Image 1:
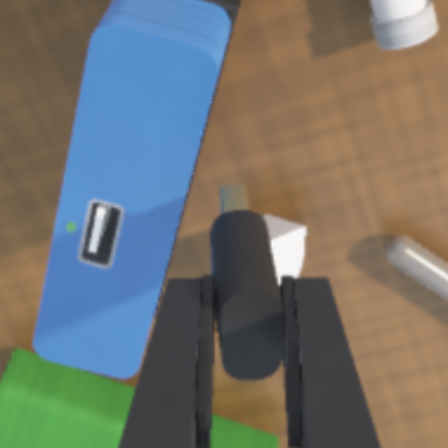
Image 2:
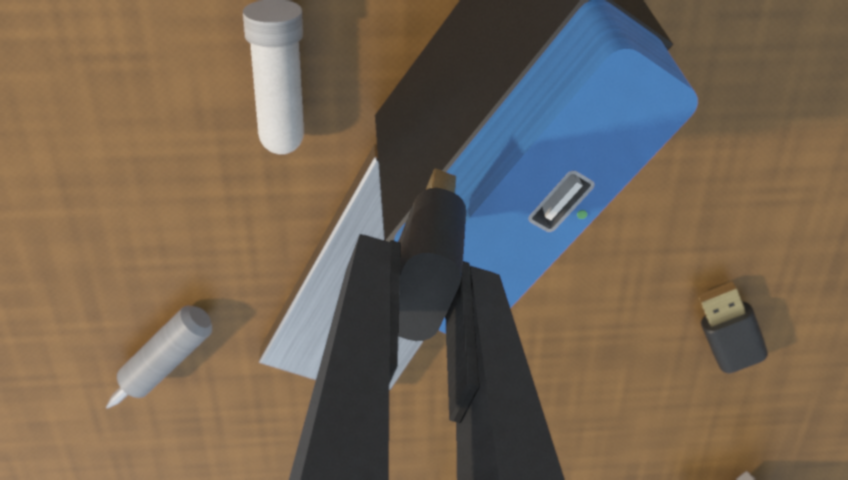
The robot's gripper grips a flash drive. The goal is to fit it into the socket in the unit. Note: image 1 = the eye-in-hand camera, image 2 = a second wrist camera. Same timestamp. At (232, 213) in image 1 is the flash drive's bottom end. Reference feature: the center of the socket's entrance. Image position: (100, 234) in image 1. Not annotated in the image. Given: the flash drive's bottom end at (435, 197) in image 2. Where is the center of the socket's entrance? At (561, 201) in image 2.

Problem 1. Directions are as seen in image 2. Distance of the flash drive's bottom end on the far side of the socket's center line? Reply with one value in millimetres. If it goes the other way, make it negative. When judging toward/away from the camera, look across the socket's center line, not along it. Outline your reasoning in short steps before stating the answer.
Image 2: tip at (435, 197), socket at (561, 201)
Image 1: tip at (232, 213), socket at (100, 234)
Let g be the gap along the axis, d the offset away from image 2's camera, and s the offset to the right in image 2
s ≈ -23.2 mm
In image 2 it looks -8.5 mm out along the axis: 0.6 g + 0.8 d + 0.08 s = -8.5
In image 1 it looks -11.8 mm out along the axis: 0.55 g - 0.45 d + 0.7 s = -11.8
Solving: g = 0.8 mm, d = -8.9 mm
So: -8.9
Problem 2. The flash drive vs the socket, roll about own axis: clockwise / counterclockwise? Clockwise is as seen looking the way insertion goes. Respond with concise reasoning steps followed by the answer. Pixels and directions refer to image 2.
Across its tip, its midline runs from (423, 193) to (446, 201)
Matched to the socket, that would run from (425, 191) to (444, 204)
So it's rolled about 15° counterclockwise
So: counterclockwise
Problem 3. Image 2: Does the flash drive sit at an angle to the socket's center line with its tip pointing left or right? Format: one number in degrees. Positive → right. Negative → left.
7
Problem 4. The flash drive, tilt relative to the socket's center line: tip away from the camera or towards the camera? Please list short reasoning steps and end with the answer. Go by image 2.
Tip at (435, 197)
30 mm back along its center line: (423, 284)
If it were straight, that would be at (451, 299)
The difference has a component of 20.1 px towards the camera
At about 4.72 px/mm, that's 20.1 / 4.72 = 4.3 mm
Its rear end leans asin(4.3 / 30) = 8° that way, so its tip points away from the camera
So: away
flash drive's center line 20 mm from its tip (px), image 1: (243, 281)
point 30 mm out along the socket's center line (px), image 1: (61, 333)
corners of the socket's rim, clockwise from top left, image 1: (92, 201), (121, 209), (108, 266), (80, 258)
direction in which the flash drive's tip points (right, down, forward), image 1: [-0.11, -0.57, 0.81]
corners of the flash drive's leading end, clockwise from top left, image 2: (434, 167), (457, 175), (435, 227), (413, 219)
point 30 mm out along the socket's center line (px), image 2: (595, 301)
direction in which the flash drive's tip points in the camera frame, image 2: [0.06, -0.50, 0.86]
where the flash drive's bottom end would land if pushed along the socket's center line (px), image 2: (434, 195)
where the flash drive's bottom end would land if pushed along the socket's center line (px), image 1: (233, 211)
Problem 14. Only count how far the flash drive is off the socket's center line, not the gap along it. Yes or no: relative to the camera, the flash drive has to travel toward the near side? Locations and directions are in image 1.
No
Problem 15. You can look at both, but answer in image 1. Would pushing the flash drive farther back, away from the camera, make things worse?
No
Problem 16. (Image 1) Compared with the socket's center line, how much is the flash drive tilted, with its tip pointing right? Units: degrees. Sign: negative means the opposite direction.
-11
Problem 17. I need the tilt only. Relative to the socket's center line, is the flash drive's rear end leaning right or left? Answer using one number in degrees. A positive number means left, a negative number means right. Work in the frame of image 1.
-11
